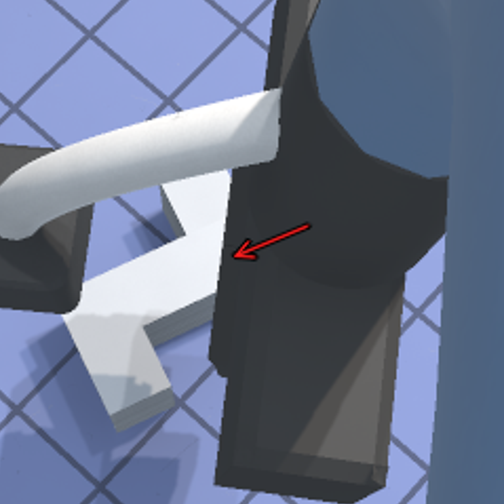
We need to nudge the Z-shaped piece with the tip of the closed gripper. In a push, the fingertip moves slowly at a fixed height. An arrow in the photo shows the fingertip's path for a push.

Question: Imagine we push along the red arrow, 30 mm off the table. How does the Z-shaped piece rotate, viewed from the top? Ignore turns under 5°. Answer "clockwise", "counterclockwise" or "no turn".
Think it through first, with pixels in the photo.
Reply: The push goes from (307, 226) to (235, 255).
In the photo, it goes mostly left.
The center of mass is at (166, 293). Projected to the push's height, it's at (165, 284).
The push's line passes through the center of mass.
Pushing left, through the center of mass, slides it with almost no turn.
Answer: no turn
